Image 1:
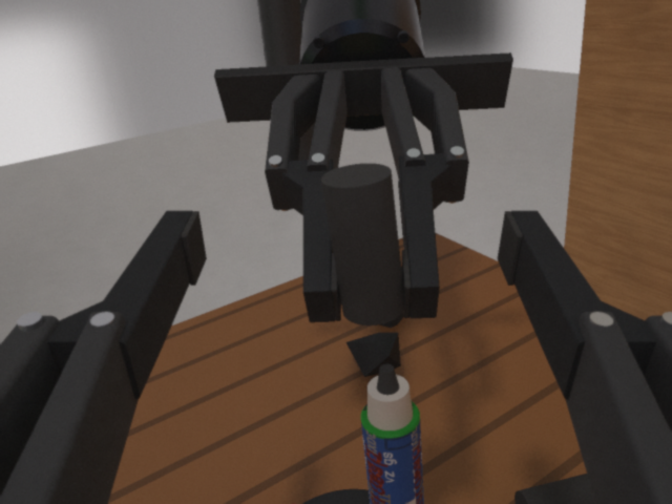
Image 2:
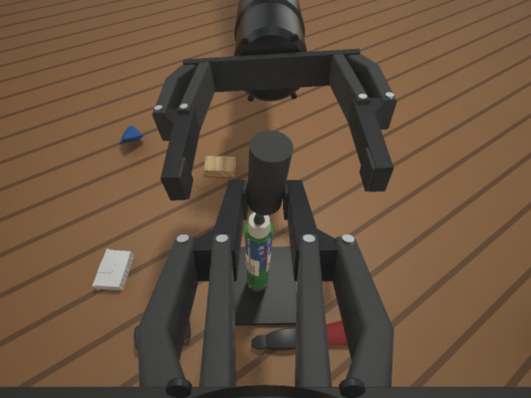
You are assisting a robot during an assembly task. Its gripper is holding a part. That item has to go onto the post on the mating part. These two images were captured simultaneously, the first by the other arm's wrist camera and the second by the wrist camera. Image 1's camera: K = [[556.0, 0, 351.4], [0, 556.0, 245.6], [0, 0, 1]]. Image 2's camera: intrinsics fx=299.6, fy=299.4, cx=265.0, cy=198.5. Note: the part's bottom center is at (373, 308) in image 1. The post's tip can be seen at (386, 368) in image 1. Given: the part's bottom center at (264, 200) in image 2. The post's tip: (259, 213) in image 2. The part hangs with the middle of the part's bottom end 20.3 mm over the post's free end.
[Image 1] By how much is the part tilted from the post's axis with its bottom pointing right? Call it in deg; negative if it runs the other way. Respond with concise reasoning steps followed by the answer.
Bottom at (373, 308)
30 mm back along its center line: (362, 219)
If it were straight, that would be at (366, 218)
The difference has a component of 4.3 px left
At about 3.52 px/mm, that's 4.3 / 3.52 = 1.2 mm
Its top leans asin(1.2 / 30) = 2° that way, so its bottom points right
So: 2
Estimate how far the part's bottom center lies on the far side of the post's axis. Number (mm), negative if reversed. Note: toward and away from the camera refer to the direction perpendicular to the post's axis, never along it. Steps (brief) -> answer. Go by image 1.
Image 1: bottom at (373, 308), post at (386, 368)
Image 2: bottom at (264, 200), post at (259, 213)
Let g be the gap along the axis, d the offset away from image 1's camera, and s the offset to the right in image 1
s ≈ -2.5 mm
In image 1 it looks 18.3 mm out along the axis: 0.78 g + 0.62 d + 0.01 s = 18.3
In image 2 it looks 7.4 mm out along the axis: 0.52 g - 0.85 d - 0.03 s = 7.4
Solving: g = 20.4 mm, d = 3.9 mm
So: 3.9
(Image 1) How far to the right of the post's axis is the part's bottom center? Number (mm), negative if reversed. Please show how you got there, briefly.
Bottom at (373, 308), post at (386, 368)
Gap along the axis ≈ 20.3 mm
Pushed straight on, it lands at (378, 361)
Its miss has a component of 7.7 px left
Scale that way ≈ 3.12 px/mm
Offset = 7.7 / 3.12 = 2.5 mm
So: -2.5
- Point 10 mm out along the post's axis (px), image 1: (384, 342)
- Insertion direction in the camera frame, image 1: [0.09, 0.89, 0.44]
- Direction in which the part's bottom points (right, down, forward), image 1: [0.13, 0.89, 0.44]
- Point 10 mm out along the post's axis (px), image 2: (259, 205)
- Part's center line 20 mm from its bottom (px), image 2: (267, 178)
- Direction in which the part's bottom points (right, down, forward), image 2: [-0.07, 0.57, 0.82]
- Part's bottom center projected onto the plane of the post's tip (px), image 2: (263, 219)
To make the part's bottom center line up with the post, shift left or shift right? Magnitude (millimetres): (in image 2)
2.6 mm left
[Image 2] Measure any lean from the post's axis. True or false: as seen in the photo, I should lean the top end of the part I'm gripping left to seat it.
True
